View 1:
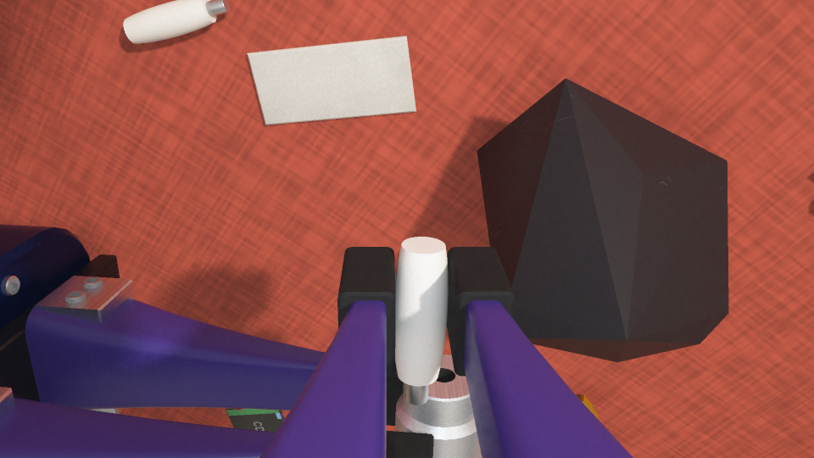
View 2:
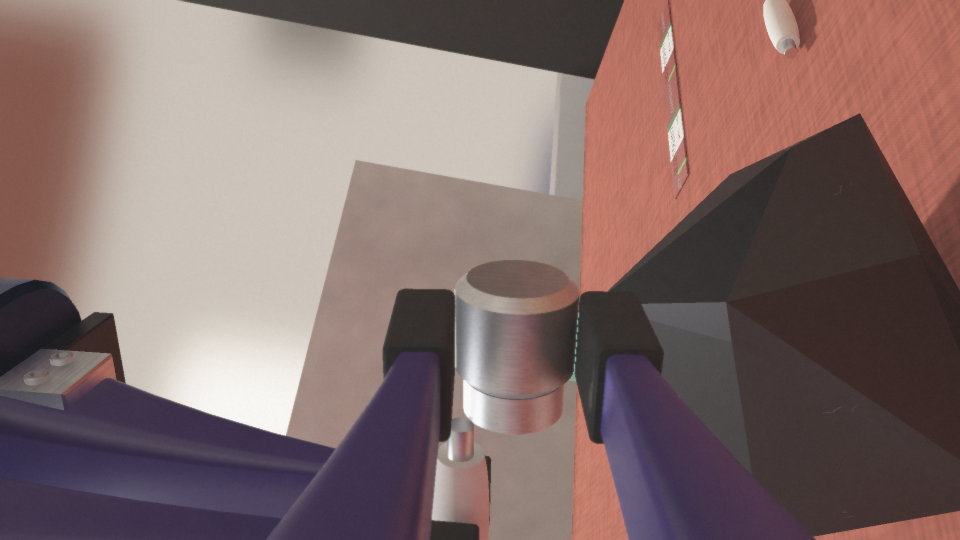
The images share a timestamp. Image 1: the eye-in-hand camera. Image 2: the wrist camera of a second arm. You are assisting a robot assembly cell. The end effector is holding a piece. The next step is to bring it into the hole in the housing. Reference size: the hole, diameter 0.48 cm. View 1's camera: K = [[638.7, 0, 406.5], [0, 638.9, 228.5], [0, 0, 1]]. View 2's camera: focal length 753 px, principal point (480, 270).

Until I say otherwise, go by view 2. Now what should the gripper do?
Shift the piece 9 mm right and 5 mm to the far side. Then guide it straight in.
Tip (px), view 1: (416, 398)
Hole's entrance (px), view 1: (443, 375)
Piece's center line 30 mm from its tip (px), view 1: (422, 261)
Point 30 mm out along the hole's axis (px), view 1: (449, 244)
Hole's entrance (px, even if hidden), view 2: (512, 408)
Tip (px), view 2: (460, 424)
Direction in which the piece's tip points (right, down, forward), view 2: [0.01, -0.93, -0.38]
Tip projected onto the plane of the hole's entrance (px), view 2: (460, 423)
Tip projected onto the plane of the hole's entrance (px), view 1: (416, 399)
